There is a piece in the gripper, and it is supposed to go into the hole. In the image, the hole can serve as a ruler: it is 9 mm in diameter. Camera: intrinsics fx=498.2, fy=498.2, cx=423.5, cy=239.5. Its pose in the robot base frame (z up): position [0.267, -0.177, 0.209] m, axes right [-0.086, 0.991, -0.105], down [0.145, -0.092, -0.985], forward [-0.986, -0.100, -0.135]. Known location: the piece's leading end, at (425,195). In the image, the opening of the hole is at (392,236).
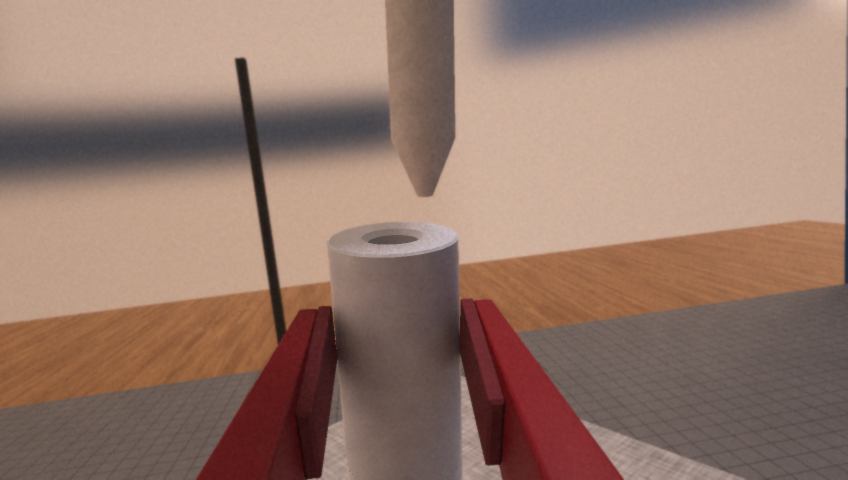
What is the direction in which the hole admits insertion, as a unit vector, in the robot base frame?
[-0.12, -0.08, -0.99]
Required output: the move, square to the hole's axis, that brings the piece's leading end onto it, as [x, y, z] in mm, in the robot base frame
[-17.5, -7.2, 2.7]
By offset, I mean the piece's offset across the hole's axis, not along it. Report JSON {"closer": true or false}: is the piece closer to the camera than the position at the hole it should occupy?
{"closer": true}
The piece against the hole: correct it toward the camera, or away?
away
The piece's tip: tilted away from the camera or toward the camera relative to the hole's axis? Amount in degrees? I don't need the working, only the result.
0°
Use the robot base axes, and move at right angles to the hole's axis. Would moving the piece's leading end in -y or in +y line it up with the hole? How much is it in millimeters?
-y, 7.2 mm
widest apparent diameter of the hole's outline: 52 px
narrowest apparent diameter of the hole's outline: 13 px
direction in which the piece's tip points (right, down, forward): [0.03, 0.97, 0.25]
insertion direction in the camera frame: [0.04, 0.97, 0.26]
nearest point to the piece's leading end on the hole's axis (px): (389,178)
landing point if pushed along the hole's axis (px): (427,267)
